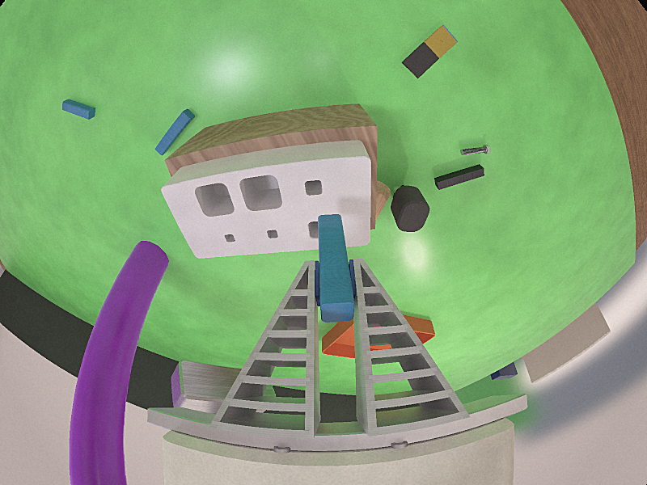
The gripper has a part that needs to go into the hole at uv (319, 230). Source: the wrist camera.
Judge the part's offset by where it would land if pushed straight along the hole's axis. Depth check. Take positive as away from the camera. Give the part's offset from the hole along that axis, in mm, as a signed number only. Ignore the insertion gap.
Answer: -19
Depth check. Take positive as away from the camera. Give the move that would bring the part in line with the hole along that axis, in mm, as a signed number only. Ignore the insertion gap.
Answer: +19
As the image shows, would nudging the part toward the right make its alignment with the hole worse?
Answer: Yes
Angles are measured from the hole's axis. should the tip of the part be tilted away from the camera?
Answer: no
